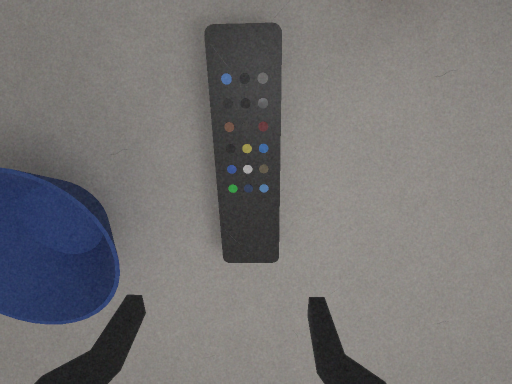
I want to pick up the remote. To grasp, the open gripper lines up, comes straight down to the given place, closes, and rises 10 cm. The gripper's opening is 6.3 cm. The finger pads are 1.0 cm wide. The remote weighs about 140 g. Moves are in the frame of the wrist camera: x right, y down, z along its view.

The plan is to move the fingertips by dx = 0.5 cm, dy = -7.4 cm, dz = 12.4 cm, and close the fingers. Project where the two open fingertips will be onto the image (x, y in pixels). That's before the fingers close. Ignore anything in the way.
(207, 152) and (287, 152)

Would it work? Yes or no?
Yes

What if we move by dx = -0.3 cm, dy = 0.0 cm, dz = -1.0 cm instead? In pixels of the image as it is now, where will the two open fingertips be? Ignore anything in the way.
(126, 314) and (305, 316)

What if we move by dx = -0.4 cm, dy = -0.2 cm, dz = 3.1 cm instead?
(160, 277) and (289, 278)

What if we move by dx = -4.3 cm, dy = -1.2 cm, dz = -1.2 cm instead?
(7, 283) and (188, 285)

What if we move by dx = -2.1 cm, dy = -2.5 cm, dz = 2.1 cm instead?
(115, 231) and (254, 232)

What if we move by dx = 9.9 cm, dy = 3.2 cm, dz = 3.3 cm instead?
(369, 344) and (498, 346)

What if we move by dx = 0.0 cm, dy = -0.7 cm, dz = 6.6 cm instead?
(184, 252) and (289, 253)

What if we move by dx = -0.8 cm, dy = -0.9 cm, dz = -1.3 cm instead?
(107, 291) and (291, 293)
